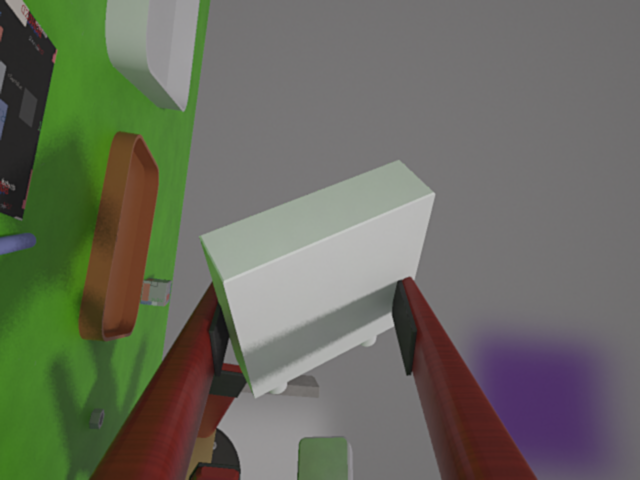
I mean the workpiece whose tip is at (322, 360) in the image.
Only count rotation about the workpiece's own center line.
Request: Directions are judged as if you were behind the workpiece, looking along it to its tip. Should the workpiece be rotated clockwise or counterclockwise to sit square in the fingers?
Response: clockwise
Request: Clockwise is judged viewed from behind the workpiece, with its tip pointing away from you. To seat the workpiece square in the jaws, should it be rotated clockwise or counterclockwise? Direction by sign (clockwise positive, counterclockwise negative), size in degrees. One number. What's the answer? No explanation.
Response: +29
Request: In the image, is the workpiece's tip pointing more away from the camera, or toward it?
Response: away
